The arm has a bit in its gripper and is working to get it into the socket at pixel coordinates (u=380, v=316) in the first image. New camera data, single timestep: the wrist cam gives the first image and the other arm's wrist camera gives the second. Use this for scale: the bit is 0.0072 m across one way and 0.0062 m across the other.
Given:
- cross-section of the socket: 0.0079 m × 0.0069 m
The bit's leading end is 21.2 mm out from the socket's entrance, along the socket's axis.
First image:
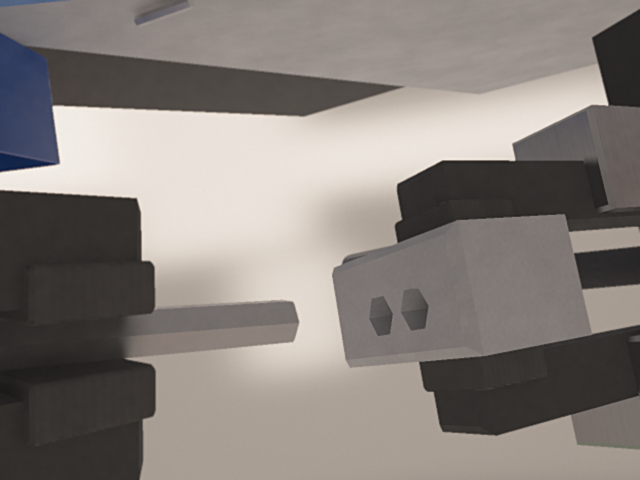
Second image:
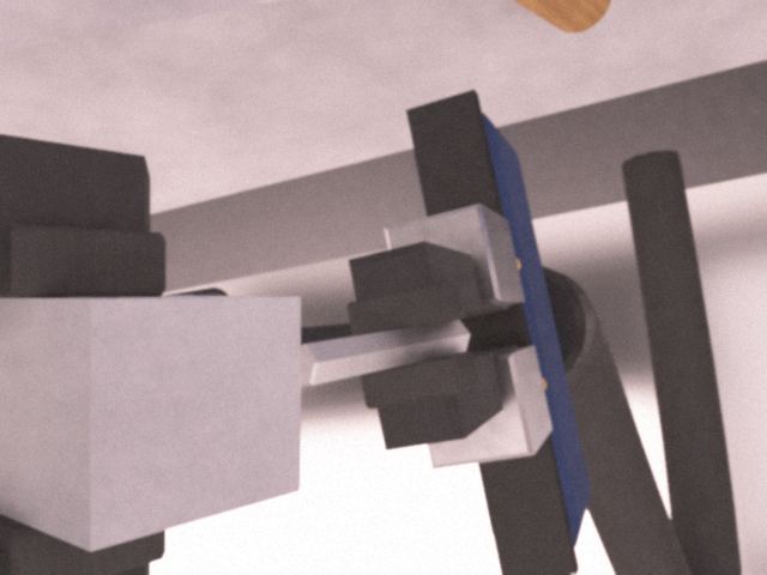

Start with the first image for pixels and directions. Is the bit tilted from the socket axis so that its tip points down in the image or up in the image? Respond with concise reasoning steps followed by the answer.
Tip at (290, 320)
30 mm back along its center line: (86, 335)
If it were straight, that would be at (85, 347)
The difference has a component of 11.6 px up in the image
At about 7.68 px/mm, that's 11.6 / 7.68 = 1.5 mm
Its rear end leans asin(1.5 / 30) = 3° that way, so its tip points down in the image
Final answer: Down

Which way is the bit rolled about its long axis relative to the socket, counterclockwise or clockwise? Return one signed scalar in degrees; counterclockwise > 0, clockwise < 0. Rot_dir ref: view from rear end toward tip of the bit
-12

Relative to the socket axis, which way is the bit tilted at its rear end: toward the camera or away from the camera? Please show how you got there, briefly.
Tip at (290, 320)
30 mm back along its center line: (86, 335)
If it were straight, that would be at (85, 347)
The difference has a component of 1.1 px toward the camera
At about 1.12 px/mm, that's 1.1 / 1.12 = 1.0 mm
Its rear end leans asin(1.0 / 30) = 2° that way, so its tip points away from the camera
Final answer: Toward

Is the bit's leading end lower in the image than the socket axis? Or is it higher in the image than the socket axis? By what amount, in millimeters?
Higher, 1.3 mm

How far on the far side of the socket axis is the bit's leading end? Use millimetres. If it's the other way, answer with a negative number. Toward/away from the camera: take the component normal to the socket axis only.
-6.9

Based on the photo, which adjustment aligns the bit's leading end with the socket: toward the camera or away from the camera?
Away

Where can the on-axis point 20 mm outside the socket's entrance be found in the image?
(280, 330)

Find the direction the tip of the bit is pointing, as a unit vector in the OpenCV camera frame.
[0.87, 0.00, 0.50]

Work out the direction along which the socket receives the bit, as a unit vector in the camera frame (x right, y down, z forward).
[0.87, -0.06, 0.48]

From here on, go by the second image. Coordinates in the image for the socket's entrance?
(213, 392)

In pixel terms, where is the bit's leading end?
(298, 366)

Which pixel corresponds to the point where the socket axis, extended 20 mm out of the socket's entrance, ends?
(327, 377)

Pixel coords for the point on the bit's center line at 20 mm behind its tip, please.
(380, 351)

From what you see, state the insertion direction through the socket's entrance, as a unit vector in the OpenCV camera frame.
[-0.64, 0.00, -0.77]

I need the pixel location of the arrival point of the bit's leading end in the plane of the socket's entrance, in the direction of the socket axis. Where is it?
(179, 380)

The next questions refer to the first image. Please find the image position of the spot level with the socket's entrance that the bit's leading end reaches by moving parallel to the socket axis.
(401, 305)

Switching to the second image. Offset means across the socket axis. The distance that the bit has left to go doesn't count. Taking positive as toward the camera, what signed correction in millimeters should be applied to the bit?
+6.8 mm

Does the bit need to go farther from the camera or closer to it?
Closer to the camera, by 6.8 mm.
